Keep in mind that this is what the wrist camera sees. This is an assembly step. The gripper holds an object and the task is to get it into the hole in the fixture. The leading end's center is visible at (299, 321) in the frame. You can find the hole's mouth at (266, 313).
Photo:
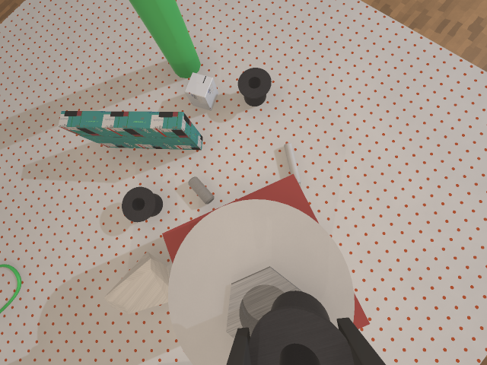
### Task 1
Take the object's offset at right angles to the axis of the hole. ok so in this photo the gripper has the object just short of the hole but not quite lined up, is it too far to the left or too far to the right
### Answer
too far to the right

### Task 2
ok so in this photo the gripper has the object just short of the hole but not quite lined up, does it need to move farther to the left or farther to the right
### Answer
farther to the left

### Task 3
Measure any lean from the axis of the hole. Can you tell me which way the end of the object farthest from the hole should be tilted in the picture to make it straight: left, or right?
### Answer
Right

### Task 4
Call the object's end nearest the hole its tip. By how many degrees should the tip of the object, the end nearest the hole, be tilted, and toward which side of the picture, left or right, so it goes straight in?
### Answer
12° to the left

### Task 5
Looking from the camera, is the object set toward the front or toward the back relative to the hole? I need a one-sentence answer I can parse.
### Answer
It is set toward the back.
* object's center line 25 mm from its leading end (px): (299, 356)
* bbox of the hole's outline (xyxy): [239, 284, 294, 344]
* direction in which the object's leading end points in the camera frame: [0.28, 0.09, 0.95]
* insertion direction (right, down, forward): [0.09, 0.15, 0.98]
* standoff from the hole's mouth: 5 mm
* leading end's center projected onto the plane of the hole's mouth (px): (297, 316)
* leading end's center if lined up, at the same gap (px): (266, 319)
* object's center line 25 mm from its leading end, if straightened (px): (311, 355)
